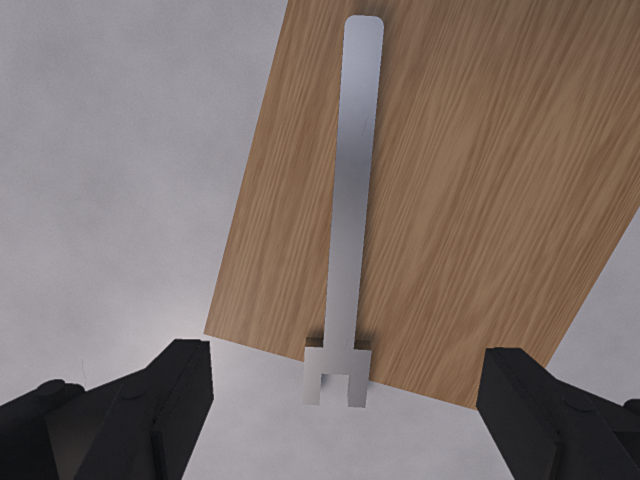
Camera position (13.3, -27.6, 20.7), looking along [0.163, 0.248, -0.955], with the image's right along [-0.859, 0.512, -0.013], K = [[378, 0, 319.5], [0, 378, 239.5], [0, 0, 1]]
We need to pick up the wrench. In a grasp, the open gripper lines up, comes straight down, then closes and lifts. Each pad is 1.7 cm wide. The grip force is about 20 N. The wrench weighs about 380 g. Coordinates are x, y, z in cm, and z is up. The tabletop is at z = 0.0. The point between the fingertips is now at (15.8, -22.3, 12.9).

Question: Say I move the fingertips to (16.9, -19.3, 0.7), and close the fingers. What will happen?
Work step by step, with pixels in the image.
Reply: Open fingertips: (288, 284) and (401, 287)
Their height above the table: 0.7 cm
Way in: clear.
The fingers overlap it by 0.4 cm from their tips.
Width at the pads: 1.7 cm
Once gripped, the pads press on it head-on.
Weight: about 380 g
Center of mass: (345, 255), 1.7 cm horizontally from the middle of where it's gripped
The pads can hold that.
Answer: It's held firmly, and lifts cleanly.
